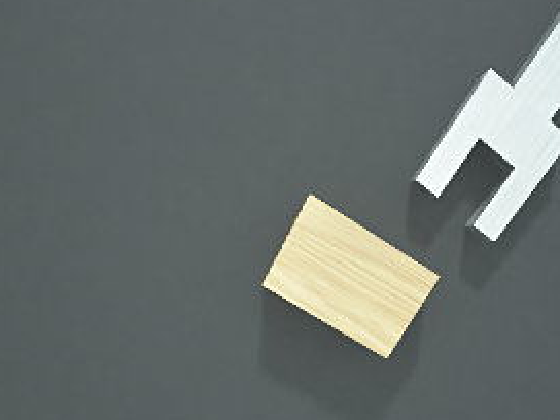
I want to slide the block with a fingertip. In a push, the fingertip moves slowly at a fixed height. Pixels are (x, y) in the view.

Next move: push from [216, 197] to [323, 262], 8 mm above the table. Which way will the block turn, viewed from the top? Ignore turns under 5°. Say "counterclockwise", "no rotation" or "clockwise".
no rotation
